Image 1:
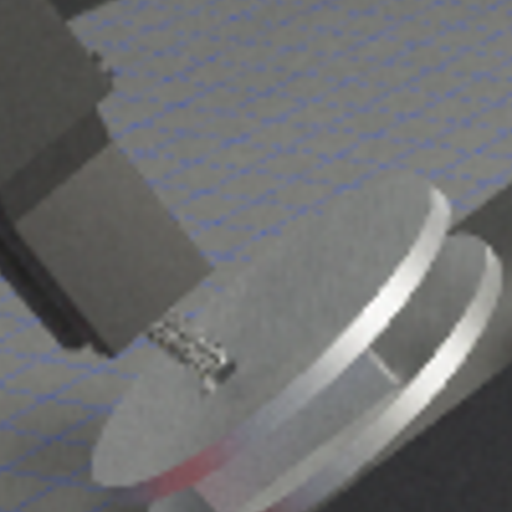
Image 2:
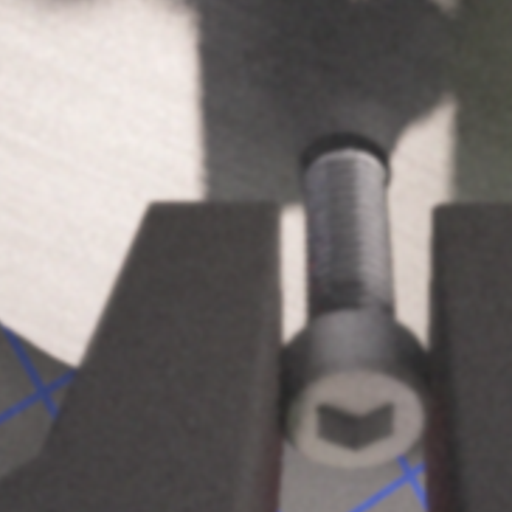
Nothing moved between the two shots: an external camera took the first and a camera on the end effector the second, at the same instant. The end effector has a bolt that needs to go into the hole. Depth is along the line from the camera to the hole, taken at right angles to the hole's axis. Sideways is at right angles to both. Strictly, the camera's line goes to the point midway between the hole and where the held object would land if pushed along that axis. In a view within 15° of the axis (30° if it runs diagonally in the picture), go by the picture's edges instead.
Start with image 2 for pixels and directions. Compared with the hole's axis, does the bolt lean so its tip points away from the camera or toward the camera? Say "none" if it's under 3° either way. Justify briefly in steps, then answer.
If it were straight, the bolt would be seen about 31° from end-on
It's seen about 39° from end-on
Its rear end leans 39 - 31 = 8° away from the camera, so its tip points toward the camera
=> toward
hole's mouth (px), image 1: (218,378)
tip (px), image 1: (212,365)
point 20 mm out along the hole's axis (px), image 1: (129,282)
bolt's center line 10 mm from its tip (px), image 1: (163,324)
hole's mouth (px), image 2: (344,174)
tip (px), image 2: (345,181)
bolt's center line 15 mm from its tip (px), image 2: (351,330)
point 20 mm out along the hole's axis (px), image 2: (343,343)
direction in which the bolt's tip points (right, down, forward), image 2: [-0.07, -0.52, 0.85]
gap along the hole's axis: 2.0 mm
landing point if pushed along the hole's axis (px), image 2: (345,166)
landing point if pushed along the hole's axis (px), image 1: (221,375)
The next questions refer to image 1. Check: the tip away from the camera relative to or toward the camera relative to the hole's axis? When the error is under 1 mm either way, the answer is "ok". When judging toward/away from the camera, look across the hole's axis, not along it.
ok
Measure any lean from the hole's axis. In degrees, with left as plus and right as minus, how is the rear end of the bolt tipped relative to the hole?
+7°
